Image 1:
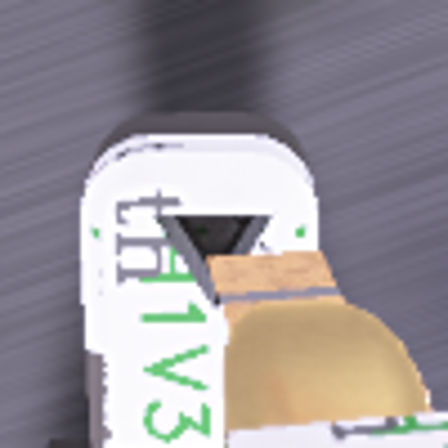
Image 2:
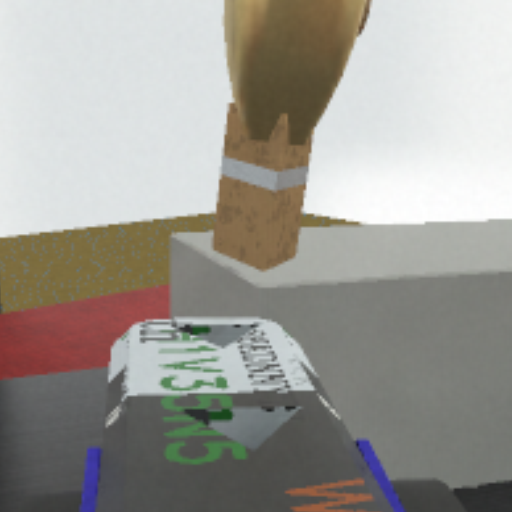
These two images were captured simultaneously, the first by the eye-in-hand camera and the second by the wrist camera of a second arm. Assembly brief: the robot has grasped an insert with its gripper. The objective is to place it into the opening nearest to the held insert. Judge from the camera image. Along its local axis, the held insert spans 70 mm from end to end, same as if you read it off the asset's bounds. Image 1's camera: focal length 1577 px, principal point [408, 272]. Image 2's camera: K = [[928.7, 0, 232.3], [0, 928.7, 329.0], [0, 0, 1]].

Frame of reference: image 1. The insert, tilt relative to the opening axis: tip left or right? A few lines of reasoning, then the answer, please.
Tip at [263, 282]
20 mm back along its center line: [301, 386]
If it were straight, that would be at [270, 379]
The difference has a component of 30.9 px right
At about 13.93 px/mm, that's 30.9 / 13.93 = 2.2 mm
Its rear end leans asin(2.2 / 20) = 6° that way, so its tip points left
So: Left
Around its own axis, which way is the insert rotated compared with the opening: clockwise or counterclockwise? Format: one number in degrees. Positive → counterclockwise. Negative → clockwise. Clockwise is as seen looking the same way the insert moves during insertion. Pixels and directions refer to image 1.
1
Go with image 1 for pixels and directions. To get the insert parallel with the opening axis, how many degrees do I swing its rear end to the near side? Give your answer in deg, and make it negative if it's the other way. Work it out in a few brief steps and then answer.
Tip at [263, 282]
20 mm back along its center line: [301, 386]
If it were straight, that would be at [270, 379]
The difference has a component of 9.3 px to the far side
At about 12.7 px/mm, that's 9.3 / 12.7 = 0.7 mm
Its rear end leans asin(0.7 / 20) = 2° that way, so its tip points to the near side
So: 2
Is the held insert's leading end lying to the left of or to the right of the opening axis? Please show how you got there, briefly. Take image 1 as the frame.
Tip at [263, 282], opening at [214, 247]
Gap along the axis ≈ 8.1 mm
Pushed straight in, it lands at [261, 250]
Its miss has a component of 46.8 px right
Scale that way ≈ 11.4 px/mm
Offset = 46.8 / 11.4 = 4.1 mm
So: Right
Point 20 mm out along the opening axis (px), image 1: [213, 333]
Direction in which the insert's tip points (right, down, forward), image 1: [-0.22, -0.37, 0.90]
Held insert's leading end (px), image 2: [257, 259]
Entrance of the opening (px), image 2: [218, 332]
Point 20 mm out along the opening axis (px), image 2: [218, 146]
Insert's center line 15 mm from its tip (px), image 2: [275, 117]
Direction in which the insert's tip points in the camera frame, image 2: [-0.12, 0.95, 0.29]
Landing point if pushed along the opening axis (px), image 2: [256, 332]
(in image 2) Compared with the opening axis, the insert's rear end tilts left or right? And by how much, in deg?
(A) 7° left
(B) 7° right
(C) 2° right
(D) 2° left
B
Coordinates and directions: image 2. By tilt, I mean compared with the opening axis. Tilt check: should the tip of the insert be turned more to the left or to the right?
right
